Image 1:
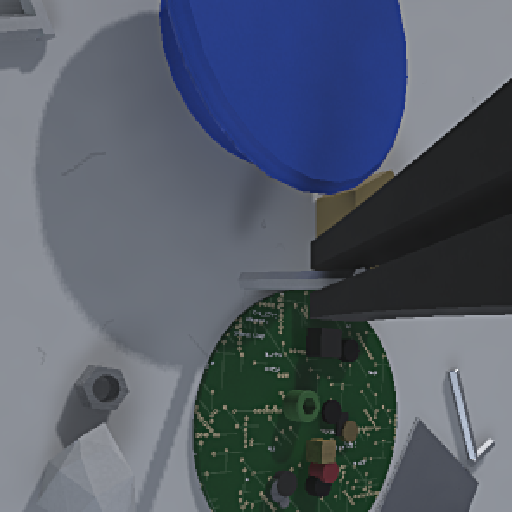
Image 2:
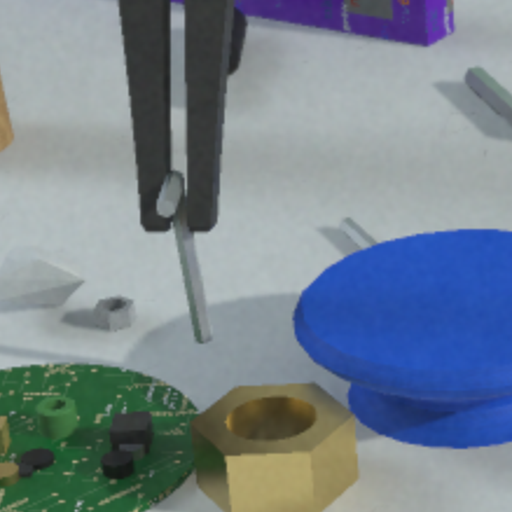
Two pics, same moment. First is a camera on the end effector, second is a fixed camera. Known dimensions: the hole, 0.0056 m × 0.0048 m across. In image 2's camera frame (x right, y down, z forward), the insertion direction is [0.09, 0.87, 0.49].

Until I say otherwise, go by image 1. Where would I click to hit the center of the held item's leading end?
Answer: (244, 281)
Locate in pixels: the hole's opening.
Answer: (309, 406)
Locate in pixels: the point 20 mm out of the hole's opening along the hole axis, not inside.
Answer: (359, 410)
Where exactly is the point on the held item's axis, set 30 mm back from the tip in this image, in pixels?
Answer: (326, 280)
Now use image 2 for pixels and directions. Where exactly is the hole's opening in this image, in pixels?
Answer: (55, 404)
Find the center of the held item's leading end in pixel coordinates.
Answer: (204, 340)
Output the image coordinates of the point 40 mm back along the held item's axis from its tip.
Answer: (176, 191)
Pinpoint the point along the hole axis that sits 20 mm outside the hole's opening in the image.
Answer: (44, 330)
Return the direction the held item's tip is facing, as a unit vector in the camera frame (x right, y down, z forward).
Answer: [0.16, 0.86, 0.48]
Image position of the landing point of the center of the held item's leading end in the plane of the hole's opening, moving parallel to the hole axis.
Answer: (205, 348)
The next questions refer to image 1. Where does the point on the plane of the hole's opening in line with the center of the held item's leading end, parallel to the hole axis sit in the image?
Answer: (238, 282)
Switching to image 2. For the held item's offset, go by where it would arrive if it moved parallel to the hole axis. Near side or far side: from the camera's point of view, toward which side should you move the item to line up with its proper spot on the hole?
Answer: Near side
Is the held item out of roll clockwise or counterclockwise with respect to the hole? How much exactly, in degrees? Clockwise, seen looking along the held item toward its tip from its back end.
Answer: Hard to tell from this view: probably between 19.0° clockwise and 15.0° counterclockwise. I'd look again from closer, or from another side.
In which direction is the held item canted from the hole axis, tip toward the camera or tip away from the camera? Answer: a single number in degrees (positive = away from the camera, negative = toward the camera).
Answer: -0.5
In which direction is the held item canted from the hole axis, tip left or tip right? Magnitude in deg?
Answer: right, 4.1°
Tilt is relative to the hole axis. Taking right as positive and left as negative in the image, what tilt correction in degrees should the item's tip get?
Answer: -4.1°
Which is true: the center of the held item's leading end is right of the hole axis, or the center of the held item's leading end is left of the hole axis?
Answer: right
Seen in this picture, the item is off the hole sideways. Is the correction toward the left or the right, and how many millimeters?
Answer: Toward the left, 37.7 mm
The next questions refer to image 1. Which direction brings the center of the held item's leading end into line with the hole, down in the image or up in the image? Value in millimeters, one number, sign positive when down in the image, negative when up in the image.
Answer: 34.6
